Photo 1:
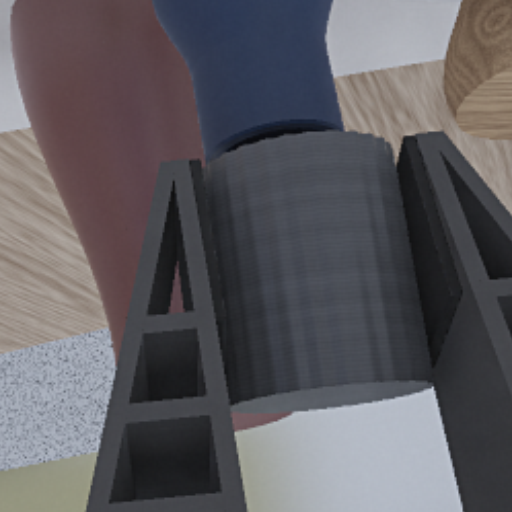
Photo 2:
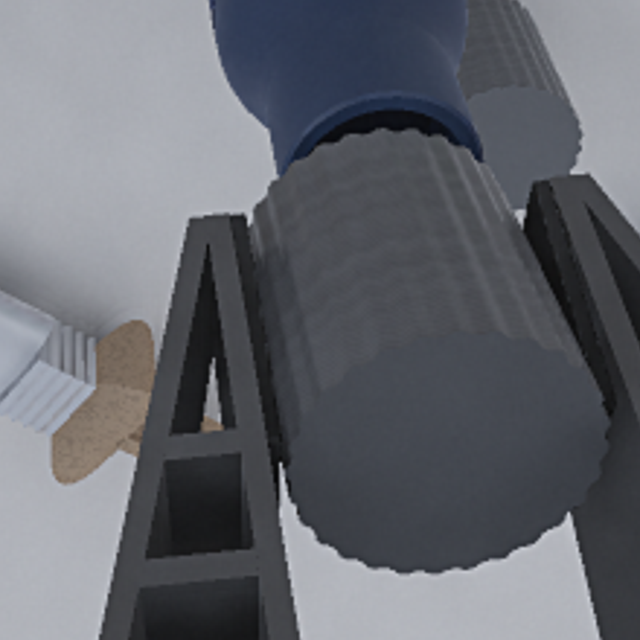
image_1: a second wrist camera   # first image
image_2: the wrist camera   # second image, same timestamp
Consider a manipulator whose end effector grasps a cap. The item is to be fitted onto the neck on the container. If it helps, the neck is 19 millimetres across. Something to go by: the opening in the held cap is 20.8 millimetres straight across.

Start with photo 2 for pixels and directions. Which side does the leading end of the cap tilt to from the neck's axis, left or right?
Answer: left
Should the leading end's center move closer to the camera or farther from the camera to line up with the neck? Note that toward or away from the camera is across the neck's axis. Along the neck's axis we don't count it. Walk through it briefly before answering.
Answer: Photo 2: leading end at (375, 247), neck at (382, 179)
Photo 1: leading end at (293, 167), neck at (275, 154)
Let g be the gap along the axis, d the offset away from photo 2's camera, and s the offset to the right in photo 2
s ≈ -2.2 mm
In photo 2 it looks 5.9 mm out along the axis: 0.61 g + 0.79 d + 0.01 s = 5.9
In photo 1 it looks 2.0 mm out along the axis: 0.92 g - 0.4 d + 0.02 s = 2.0
Solving: g = 4.1 mm, d = 4.3 mm
Answer: closer
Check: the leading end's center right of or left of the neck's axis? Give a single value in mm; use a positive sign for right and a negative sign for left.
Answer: -2.2
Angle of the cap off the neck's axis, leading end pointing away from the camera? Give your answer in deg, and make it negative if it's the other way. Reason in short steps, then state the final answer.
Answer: Leading end at (375, 247)
30 mm back along its center line: (446, 459)
If it were straight, that would be at (434, 483)
The difference has a component of 19.6 px closer to the camera
At about 8.55 px/mm, that's 19.6 / 8.55 = 2.3 mm
Its back end leans asin(2.3 / 30) = 4° that way, so its leading end points farther from the camera
Answer: 4
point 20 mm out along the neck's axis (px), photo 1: (302, 294)
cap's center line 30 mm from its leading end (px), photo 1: (328, 397)
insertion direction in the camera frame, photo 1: [-0.11, -0.93, 0.34]
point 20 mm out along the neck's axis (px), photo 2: (420, 320)
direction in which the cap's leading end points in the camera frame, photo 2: [-0.03, -0.60, 0.80]
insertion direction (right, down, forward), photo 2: [-0.02, -0.67, 0.74]
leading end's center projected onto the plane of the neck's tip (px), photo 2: (368, 220)
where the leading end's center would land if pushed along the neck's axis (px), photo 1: (288, 138)
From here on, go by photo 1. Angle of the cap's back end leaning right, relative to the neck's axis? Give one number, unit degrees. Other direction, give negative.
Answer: -2
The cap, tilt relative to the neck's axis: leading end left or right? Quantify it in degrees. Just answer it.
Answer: right, 2°
